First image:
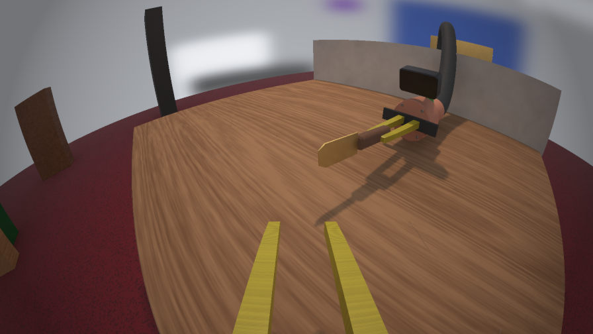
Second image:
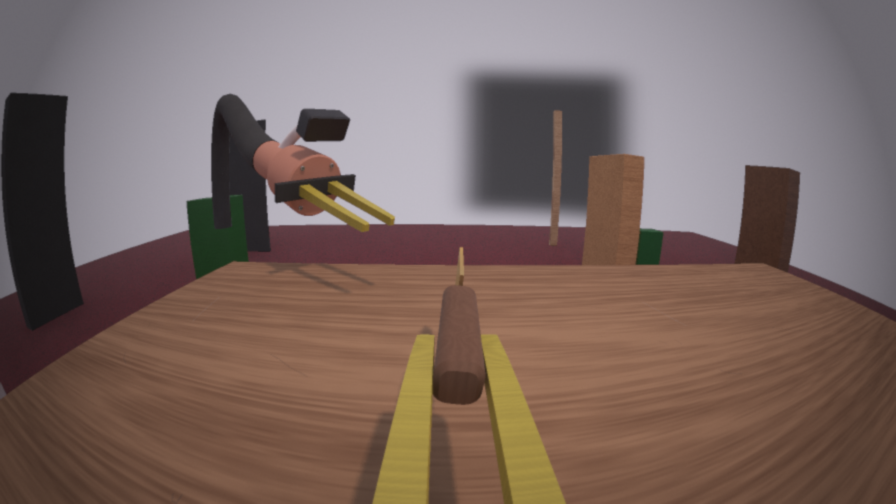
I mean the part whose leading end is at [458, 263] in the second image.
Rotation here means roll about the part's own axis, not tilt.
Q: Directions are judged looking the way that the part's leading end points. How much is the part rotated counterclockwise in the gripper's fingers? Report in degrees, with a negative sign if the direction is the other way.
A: -5.8

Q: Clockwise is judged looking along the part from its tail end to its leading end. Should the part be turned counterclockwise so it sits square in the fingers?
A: yes
